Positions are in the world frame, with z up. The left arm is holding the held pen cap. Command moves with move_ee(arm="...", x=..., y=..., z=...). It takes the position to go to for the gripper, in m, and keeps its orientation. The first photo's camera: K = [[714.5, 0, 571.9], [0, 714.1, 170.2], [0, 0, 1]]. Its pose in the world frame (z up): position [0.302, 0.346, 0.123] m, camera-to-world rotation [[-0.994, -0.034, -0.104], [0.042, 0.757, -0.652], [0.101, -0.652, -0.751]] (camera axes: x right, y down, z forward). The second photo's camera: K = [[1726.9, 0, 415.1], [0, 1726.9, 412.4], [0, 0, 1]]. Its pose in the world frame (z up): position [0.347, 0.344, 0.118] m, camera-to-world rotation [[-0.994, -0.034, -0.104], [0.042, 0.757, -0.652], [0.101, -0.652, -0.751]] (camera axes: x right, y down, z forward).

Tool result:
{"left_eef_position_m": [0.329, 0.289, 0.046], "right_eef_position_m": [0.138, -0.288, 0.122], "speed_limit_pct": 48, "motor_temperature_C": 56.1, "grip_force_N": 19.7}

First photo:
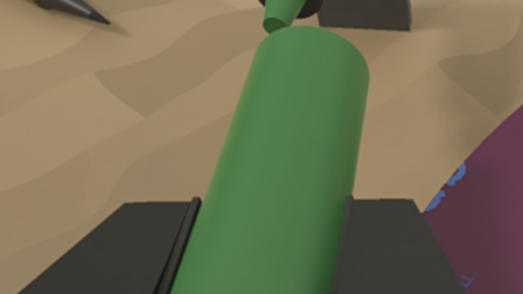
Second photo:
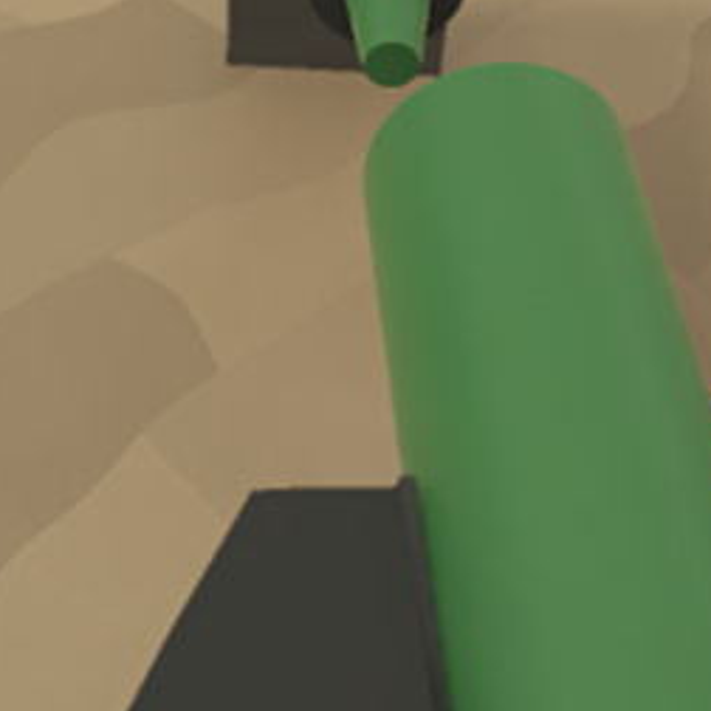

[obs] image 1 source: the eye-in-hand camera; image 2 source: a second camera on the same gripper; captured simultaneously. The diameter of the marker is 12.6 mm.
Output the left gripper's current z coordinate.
0.046
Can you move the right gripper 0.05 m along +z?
move_ee(arm="right", x=0.138, y=-0.288, z=0.172)
